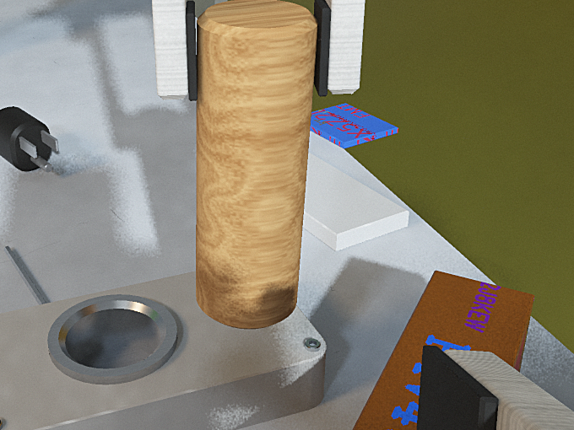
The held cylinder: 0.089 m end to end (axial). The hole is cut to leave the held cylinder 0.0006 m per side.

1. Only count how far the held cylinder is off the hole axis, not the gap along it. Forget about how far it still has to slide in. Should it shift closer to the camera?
No
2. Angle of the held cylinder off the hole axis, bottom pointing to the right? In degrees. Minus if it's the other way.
-2
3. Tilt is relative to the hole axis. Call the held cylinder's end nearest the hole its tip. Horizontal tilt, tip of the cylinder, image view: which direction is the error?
Left
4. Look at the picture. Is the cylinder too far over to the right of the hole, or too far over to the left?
right
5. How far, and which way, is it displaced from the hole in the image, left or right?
42.4 mm right
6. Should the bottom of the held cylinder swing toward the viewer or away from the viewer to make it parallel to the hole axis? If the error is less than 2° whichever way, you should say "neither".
neither
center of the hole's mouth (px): (112, 332)
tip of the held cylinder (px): (245, 301)
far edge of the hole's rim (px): (114, 303)
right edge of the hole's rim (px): (160, 330)
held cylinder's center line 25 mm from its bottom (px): (248, 230)
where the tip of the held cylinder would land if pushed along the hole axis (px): (246, 351)
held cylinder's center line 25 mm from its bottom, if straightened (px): (245, 230)
